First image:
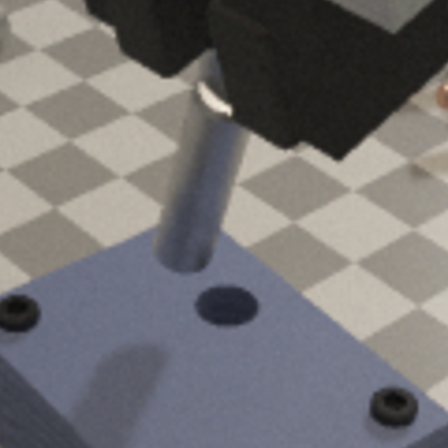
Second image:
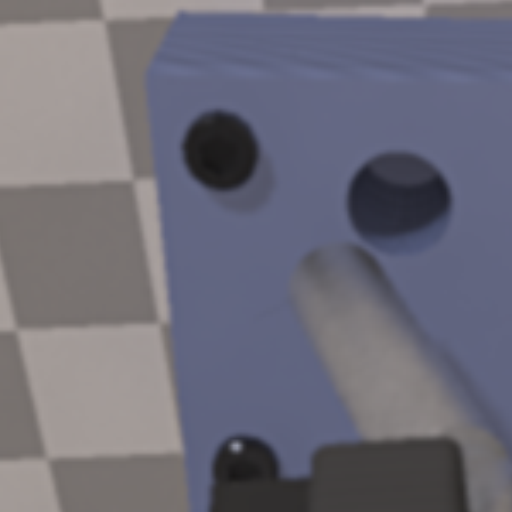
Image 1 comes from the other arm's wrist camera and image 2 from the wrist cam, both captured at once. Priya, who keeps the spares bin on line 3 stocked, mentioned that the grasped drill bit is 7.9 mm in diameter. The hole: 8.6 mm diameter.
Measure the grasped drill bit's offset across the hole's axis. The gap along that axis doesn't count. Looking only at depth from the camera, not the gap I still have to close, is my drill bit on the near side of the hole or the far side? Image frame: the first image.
It's on the far side.
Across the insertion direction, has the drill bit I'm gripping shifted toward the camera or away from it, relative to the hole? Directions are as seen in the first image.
It has shifted away from the camera.
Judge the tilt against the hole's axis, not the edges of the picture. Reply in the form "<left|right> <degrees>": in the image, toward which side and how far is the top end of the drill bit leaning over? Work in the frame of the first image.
right 9
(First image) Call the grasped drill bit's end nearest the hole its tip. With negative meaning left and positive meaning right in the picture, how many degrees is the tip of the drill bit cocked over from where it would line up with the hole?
-9°
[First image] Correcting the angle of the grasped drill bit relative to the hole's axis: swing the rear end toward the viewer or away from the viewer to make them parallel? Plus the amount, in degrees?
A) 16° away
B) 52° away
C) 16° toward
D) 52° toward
A
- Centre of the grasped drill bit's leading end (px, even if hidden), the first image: (181, 252)
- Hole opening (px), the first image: (227, 305)
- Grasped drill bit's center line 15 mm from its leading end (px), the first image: (202, 180)
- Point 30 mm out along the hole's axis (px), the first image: (235, 109)
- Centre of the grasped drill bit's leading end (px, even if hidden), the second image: (334, 286)
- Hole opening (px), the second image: (399, 204)
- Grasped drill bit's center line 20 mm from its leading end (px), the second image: (407, 406)
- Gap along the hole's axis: 7.6 mm
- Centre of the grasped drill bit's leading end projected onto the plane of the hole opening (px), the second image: (340, 250)
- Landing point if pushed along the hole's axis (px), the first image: (181, 297)
